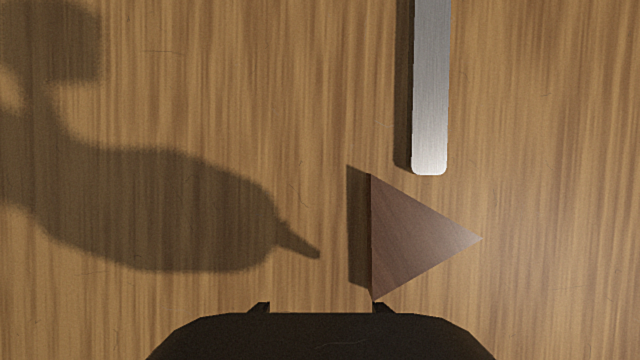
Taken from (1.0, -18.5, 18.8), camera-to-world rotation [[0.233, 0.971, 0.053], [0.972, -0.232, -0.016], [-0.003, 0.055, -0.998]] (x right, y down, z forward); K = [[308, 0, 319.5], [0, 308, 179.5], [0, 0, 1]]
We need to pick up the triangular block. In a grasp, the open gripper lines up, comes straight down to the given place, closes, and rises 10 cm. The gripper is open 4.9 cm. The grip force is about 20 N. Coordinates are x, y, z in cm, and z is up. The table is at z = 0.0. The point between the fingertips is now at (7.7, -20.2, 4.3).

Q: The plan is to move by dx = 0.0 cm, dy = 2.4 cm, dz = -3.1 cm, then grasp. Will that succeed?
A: No

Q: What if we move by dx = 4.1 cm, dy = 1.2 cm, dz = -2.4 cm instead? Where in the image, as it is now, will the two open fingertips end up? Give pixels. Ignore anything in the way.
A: (315, 349) and (402, 349)

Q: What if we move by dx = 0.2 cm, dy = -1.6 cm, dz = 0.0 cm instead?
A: (238, 317) and (339, 317)
